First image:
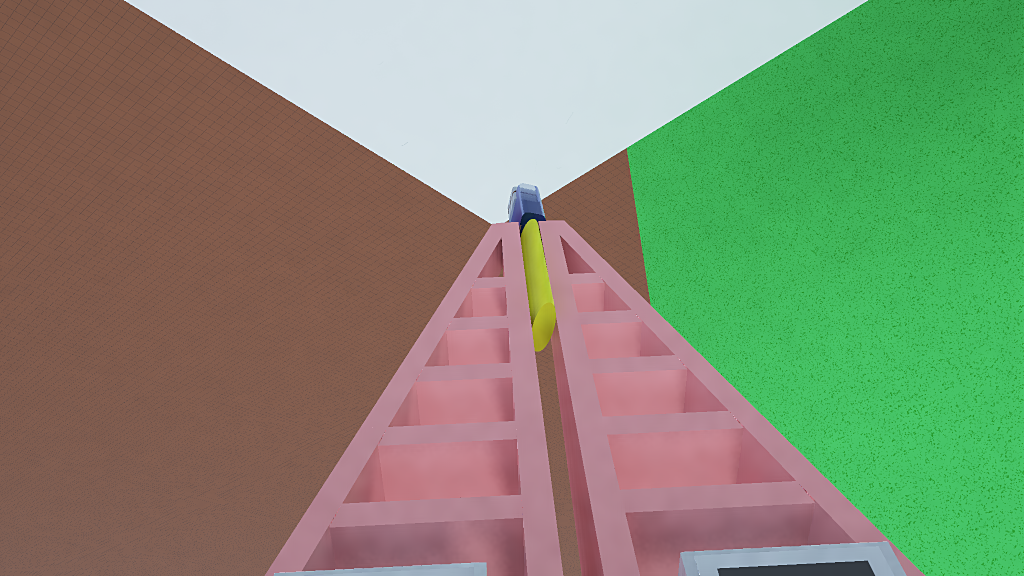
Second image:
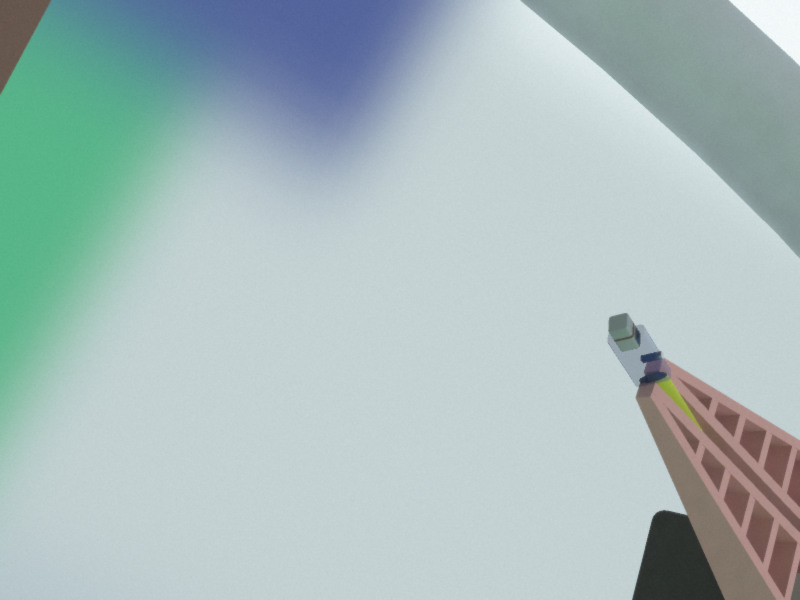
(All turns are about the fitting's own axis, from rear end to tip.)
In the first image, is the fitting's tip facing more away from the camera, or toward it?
away

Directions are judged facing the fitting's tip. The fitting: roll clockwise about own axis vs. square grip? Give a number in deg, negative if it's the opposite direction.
-15
